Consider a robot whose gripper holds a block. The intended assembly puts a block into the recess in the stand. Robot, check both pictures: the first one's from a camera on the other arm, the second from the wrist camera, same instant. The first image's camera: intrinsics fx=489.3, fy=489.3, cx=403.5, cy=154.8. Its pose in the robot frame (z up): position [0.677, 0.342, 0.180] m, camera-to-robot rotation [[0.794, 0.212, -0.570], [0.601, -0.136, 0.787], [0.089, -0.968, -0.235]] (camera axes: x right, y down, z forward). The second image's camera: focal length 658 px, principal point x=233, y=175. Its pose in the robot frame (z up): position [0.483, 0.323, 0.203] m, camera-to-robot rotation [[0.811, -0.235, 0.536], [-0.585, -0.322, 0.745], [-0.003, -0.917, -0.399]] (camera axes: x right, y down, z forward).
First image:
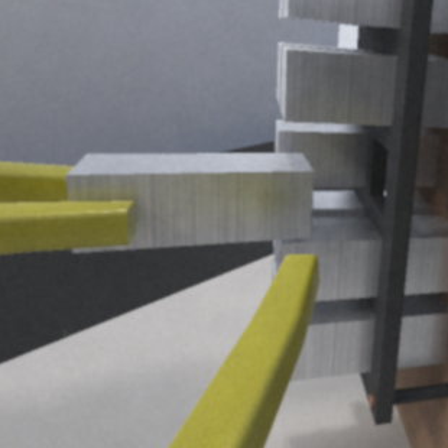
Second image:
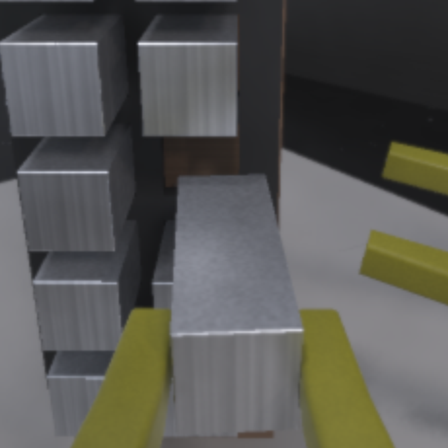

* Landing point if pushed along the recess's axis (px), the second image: x=224, y=174
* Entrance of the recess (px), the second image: x=200, y=160
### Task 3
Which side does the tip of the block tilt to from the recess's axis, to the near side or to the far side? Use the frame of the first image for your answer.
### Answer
Far side
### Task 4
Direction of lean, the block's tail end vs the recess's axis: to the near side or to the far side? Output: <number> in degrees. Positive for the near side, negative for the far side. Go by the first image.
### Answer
3
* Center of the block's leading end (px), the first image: x=307, y=193
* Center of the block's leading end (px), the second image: x=222, y=213
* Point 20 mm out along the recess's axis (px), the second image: x=196, y=190
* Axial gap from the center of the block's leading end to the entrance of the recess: 25 mm
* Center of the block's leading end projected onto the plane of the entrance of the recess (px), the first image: x=382, y=192
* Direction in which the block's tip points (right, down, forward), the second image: [-0.05, -0.40, 0.91]
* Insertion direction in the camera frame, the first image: [0.95, 0.02, 0.30]
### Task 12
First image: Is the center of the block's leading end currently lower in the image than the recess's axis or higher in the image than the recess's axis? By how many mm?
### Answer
Lower, 6 mm
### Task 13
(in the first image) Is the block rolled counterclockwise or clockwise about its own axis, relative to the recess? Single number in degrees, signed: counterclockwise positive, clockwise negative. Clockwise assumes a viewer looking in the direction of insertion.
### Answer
0
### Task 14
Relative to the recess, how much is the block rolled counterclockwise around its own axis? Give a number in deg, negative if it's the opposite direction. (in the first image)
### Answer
0
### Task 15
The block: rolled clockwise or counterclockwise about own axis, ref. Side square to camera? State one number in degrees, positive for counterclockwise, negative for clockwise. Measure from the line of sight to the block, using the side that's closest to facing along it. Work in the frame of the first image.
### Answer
-19
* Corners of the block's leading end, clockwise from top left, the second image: x=178, y=176, x=265, y=173, x=263, y=248, x=181, y=251
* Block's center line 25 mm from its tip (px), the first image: x=222, y=196
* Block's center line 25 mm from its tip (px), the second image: x=227, y=266
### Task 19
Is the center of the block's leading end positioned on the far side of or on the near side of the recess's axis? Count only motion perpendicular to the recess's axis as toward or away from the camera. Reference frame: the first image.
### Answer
Near side
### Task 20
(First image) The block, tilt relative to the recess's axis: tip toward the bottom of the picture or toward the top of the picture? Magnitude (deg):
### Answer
Up, 1°
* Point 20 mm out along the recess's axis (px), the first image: x=320, y=174
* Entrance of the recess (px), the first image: x=378, y=175
